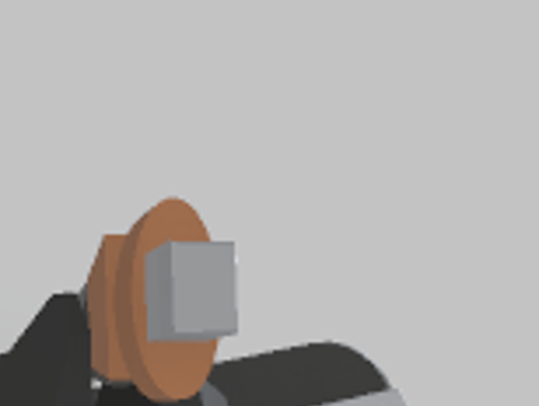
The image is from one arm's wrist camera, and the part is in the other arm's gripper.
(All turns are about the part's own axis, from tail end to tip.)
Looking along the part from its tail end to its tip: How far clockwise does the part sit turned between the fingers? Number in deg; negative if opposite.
-10
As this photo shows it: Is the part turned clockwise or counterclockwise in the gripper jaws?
clockwise
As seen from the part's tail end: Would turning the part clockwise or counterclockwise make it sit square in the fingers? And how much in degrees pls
clockwise, 10°
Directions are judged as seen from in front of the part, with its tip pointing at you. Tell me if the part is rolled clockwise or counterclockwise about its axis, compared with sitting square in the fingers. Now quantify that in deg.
clockwise, 10°
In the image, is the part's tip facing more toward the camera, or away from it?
toward
